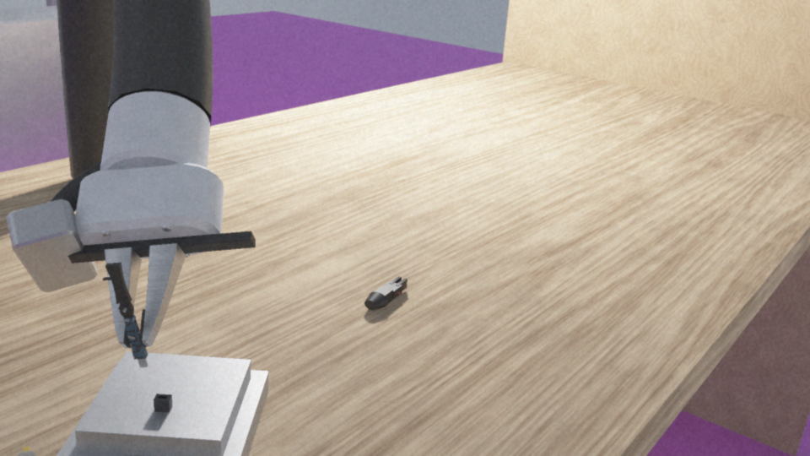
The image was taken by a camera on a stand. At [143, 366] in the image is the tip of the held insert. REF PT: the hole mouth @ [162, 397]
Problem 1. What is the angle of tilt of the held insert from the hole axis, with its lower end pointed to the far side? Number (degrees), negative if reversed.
2.2
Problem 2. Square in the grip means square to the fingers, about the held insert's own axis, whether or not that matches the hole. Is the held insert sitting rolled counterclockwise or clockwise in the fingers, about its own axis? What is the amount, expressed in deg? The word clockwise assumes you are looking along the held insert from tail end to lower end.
Unclear from this view: probably between 41.0° clockwise and 7.0° counterclockwise. I'd look again from closer, or from another side.
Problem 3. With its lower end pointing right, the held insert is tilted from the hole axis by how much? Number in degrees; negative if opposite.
10.3
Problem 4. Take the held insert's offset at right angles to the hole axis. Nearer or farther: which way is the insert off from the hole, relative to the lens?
Farther
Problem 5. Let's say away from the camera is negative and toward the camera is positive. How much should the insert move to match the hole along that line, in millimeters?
+9.8 mm
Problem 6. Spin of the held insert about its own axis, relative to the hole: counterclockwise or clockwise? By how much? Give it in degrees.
Can't tell exactly from this view: somewhere between 20.0° clockwise and 28.0° counterclockwise. I'd look again from closer, or from another side.
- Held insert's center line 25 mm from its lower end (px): [132, 328]
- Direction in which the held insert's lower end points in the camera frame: [0.09, 0.88, 0.46]
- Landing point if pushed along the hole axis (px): [145, 389]
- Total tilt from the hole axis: 10.5°
